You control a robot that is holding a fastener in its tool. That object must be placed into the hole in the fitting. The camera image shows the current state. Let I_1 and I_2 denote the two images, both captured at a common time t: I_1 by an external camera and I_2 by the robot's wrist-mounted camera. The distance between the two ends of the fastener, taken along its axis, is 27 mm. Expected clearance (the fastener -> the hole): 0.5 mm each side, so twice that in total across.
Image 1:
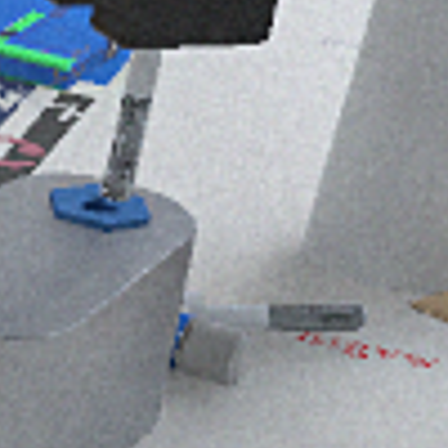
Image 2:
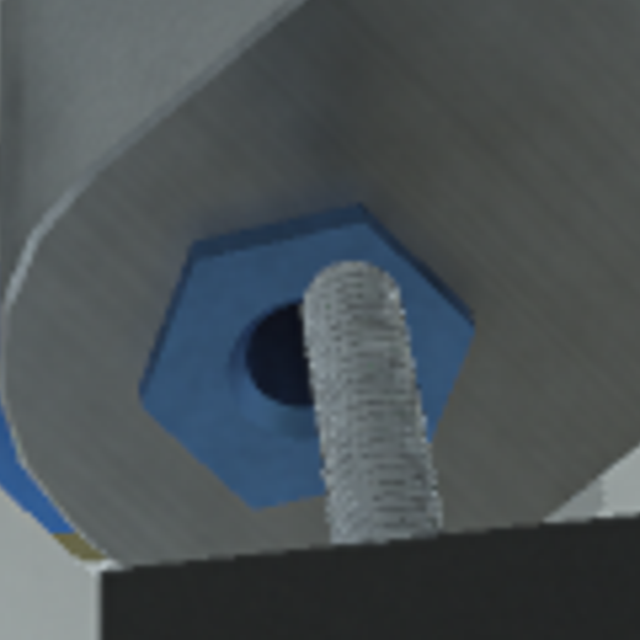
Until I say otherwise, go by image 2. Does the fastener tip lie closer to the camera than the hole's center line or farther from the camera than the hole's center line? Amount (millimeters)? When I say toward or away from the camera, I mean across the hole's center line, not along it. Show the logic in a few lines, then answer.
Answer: Image 2: tip at (351, 302), hole at (308, 368)
Image 1: tip at (115, 196), hole at (100, 203)
Let g be the gap along the axis, d the offset away from image 2's camera, and s the offset to the right in image 2
s ≈ 2.2 mm
In image 2 it looks -2.0 mm out along the axis: 0.63 g + 0.78 d - 0.01 s = -2.0
In image 1 it looks 1.3 mm out along the axis: 0.93 g + 0.27 d - 0.23 s = 1.3
Solving: g = 3.5 mm, d = -5.4 mm
Answer: 5.4 mm closer
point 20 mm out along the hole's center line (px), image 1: (127, 59)
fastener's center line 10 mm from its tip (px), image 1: (131, 123)
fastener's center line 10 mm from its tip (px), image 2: (381, 491)
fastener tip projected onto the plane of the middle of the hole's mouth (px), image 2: (339, 247)
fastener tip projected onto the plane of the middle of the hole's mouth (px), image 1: (111, 220)
